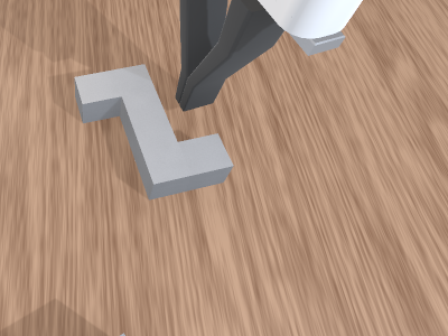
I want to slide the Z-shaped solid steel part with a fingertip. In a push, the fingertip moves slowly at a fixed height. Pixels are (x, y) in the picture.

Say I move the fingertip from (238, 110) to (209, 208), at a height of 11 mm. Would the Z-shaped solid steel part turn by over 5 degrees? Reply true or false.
true
